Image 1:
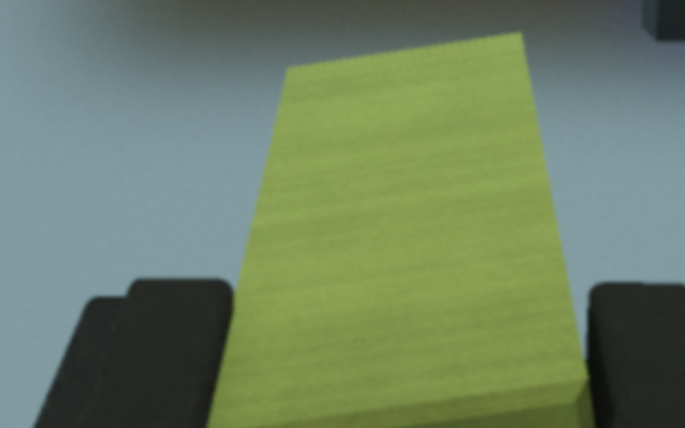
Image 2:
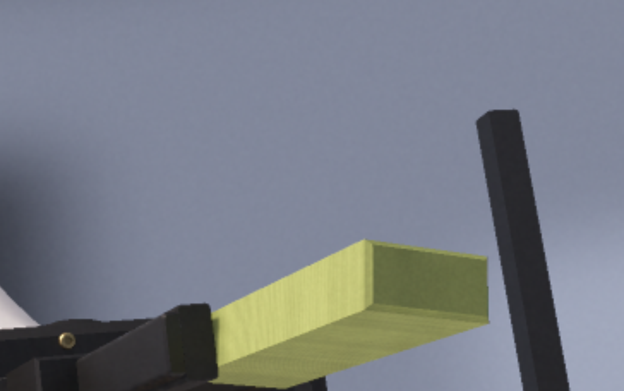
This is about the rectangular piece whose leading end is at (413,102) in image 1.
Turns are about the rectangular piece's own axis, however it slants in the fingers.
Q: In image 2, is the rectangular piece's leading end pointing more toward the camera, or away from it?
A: toward
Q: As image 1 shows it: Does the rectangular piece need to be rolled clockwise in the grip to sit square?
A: yes
